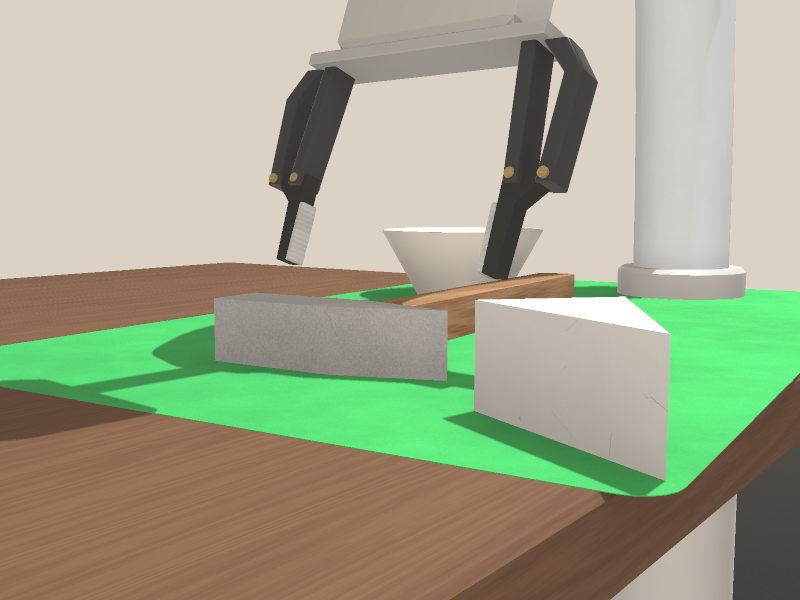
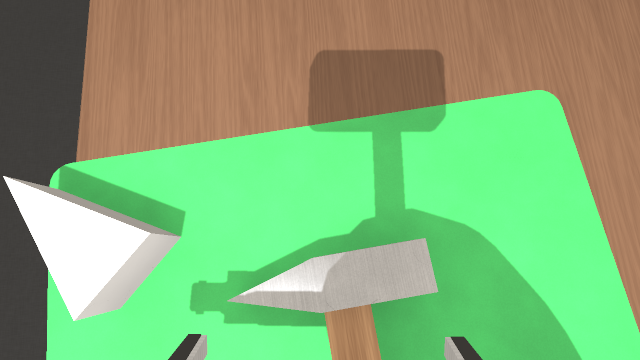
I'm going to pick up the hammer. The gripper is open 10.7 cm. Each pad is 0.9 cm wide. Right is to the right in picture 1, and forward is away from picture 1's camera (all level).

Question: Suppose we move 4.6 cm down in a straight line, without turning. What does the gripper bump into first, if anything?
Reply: The table
